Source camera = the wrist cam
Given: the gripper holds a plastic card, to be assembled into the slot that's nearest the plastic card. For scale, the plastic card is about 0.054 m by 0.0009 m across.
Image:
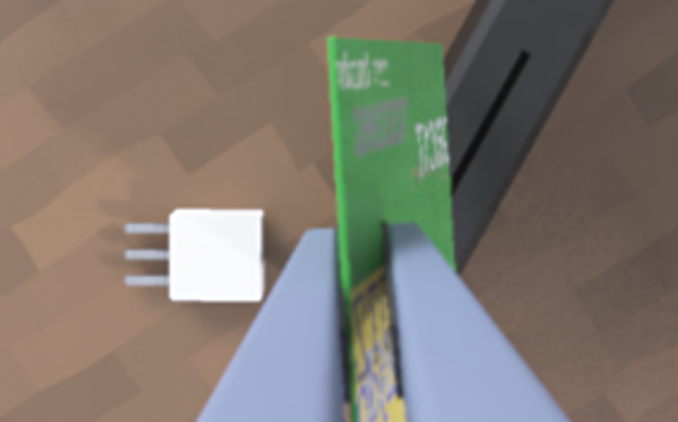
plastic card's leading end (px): [448, 204]
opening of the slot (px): [449, 191]
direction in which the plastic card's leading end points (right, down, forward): [0.04, -0.07, 1.00]
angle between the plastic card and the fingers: 18 degrees

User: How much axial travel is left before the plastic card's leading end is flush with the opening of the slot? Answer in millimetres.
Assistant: Can't tell exactly when looking along the axis: roughly 0 to 11 mm. A side view would settle it.
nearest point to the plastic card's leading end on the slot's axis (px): [450, 198]
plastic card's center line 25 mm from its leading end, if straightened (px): [454, 234]
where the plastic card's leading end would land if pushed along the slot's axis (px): [446, 197]

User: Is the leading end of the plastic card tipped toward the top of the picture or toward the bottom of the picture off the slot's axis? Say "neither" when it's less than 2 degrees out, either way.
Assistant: down

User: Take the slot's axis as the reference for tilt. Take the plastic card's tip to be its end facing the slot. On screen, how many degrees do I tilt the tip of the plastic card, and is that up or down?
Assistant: 5°, up

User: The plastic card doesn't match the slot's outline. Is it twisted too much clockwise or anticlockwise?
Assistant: anticlockwise

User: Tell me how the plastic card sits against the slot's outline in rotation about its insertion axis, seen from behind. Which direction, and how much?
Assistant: Counterclockwise, 32 degrees

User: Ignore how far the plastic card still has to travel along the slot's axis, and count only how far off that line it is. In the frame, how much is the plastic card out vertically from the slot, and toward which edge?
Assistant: 1.1 mm, toward the bottom edge

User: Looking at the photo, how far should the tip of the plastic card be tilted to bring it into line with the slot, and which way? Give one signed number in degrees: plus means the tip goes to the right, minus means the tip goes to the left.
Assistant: -10°

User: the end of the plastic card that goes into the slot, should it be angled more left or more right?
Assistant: left
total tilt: 11 degrees
